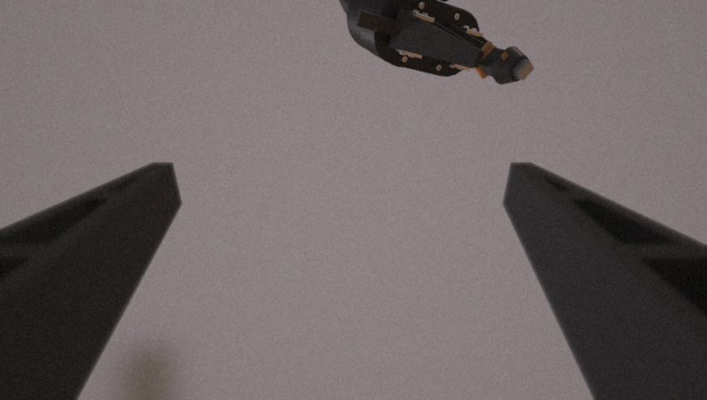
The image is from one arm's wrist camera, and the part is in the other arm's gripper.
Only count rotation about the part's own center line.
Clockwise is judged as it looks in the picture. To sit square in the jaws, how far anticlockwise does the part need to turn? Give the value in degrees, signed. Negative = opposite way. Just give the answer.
31
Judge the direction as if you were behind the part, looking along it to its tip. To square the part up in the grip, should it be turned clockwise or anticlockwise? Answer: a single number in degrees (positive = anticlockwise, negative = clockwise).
-31
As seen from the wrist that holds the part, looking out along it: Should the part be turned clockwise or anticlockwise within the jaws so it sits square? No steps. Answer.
clockwise
